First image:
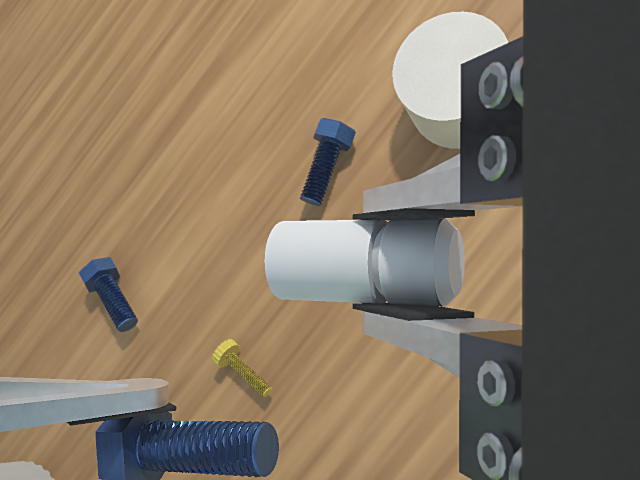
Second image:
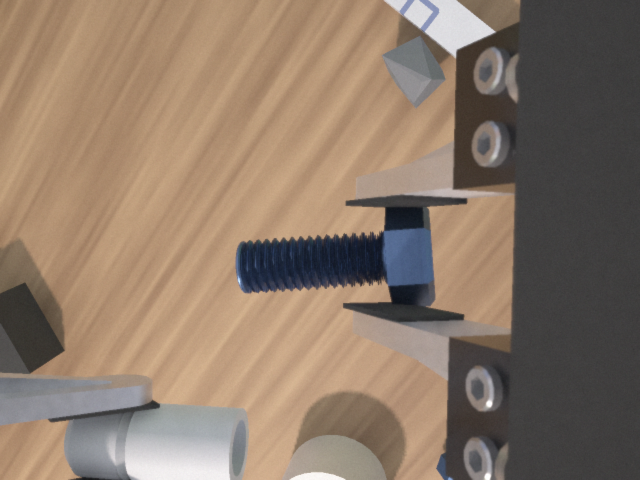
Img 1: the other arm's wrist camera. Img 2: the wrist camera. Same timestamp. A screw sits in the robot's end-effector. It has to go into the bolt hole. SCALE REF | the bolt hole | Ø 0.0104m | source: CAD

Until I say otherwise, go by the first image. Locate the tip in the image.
[267, 449]

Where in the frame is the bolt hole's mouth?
[284, 260]

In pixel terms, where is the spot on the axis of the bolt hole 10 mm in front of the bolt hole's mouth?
[239, 259]

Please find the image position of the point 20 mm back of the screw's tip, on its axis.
[177, 446]

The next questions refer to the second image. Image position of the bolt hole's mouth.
[239, 447]

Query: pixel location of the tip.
[243, 267]

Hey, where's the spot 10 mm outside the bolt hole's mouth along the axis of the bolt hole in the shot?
[291, 451]

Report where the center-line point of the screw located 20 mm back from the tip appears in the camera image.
[351, 259]

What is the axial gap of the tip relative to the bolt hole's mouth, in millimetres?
1

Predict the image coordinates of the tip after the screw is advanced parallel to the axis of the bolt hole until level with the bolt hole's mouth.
[237, 267]

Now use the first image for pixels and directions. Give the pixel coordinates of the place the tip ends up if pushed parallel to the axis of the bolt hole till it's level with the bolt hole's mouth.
[272, 450]

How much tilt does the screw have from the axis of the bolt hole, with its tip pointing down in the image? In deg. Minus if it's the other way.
-5.8

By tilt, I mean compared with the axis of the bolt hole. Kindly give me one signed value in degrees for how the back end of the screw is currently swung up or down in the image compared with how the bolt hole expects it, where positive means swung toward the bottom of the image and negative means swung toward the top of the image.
+5.8°

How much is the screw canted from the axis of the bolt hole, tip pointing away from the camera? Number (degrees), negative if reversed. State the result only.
1.1

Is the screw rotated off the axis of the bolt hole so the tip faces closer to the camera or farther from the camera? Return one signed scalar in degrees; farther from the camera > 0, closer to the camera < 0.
1.1
